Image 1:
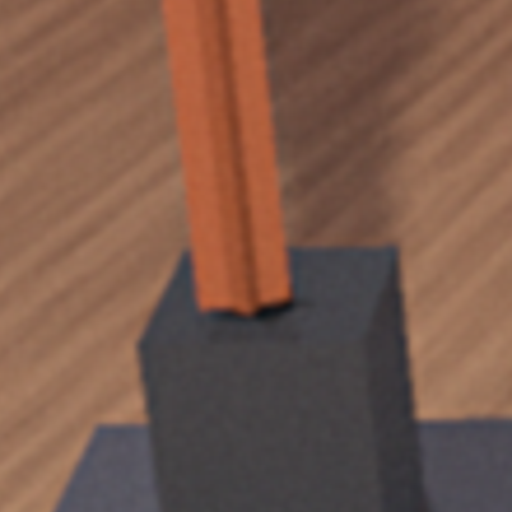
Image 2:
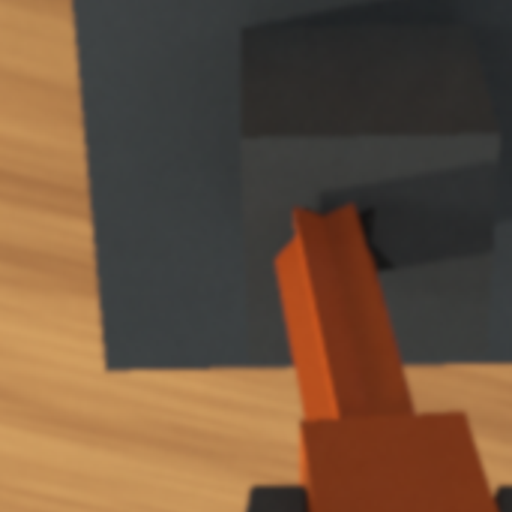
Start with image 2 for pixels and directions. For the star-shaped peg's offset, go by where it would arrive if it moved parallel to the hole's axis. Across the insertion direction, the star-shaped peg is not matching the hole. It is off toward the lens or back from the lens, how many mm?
Toward the lens, 3 mm.
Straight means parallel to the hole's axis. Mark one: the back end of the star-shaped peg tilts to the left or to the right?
right
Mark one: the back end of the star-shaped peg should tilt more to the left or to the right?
left
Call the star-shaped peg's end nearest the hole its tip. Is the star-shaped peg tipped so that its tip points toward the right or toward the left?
Its tip points toward the left.
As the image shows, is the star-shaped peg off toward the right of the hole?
No
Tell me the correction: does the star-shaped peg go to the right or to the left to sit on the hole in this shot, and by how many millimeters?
To the right, 2 millimeters
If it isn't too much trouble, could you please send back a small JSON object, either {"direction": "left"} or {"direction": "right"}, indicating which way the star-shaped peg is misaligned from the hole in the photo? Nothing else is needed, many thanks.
{"direction": "left"}
